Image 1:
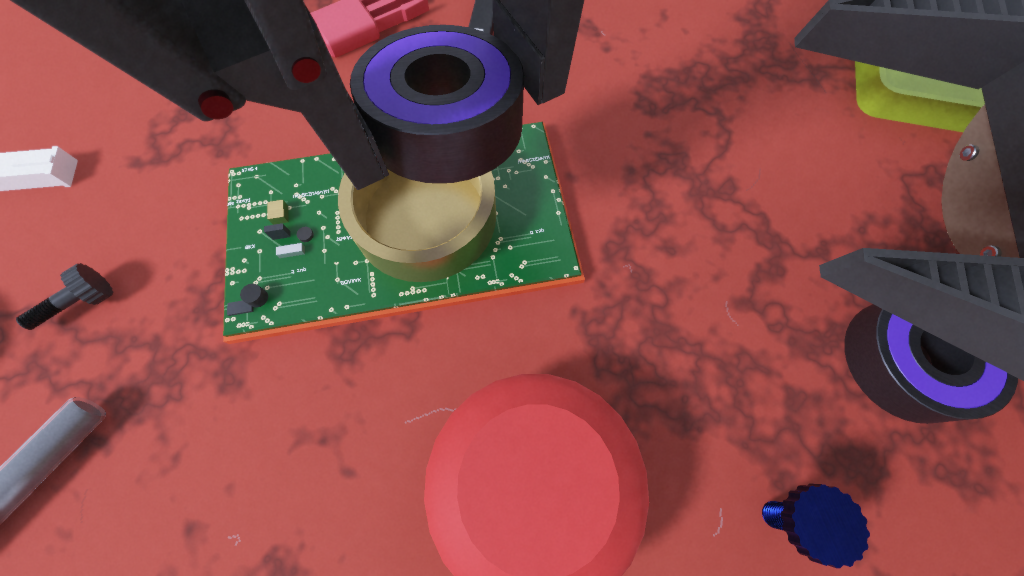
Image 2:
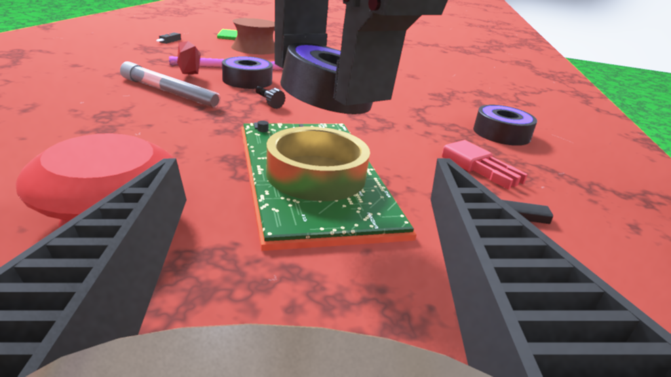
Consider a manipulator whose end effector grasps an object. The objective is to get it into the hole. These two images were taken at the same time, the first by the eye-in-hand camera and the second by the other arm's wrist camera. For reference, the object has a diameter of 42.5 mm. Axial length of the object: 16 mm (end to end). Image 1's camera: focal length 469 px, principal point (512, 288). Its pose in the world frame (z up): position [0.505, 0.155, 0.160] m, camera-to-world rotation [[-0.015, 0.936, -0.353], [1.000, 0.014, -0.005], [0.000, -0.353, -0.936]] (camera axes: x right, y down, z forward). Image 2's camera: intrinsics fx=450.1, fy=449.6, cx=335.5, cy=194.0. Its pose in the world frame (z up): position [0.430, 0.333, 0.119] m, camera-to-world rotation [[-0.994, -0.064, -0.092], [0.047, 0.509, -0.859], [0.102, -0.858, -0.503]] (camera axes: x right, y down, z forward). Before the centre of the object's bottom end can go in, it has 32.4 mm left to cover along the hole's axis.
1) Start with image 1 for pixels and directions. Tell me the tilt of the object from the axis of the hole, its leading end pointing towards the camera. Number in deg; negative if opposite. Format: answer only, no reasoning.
9
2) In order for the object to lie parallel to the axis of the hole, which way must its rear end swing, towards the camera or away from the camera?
Towards
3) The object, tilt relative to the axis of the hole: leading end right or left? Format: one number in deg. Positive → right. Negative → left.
-3
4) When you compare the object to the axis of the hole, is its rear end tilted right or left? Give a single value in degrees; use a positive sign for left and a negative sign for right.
-3
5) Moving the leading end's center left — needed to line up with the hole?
Yes
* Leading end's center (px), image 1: (444, 125)
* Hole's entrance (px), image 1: (416, 191)
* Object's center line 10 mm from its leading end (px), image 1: (440, 94)
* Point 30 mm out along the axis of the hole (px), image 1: (396, 132)
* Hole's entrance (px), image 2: (318, 146)
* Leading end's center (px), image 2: (326, 93)
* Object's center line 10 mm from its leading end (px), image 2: (332, 72)
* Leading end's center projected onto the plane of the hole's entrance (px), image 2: (320, 158)
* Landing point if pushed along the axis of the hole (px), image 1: (457, 190)
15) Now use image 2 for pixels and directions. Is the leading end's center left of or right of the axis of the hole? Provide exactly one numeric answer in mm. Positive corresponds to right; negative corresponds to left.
1.3
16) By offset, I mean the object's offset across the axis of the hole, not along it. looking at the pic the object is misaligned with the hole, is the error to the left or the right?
to the right
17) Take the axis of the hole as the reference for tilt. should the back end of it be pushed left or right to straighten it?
left
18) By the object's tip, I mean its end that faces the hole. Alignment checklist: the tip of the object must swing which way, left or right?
right
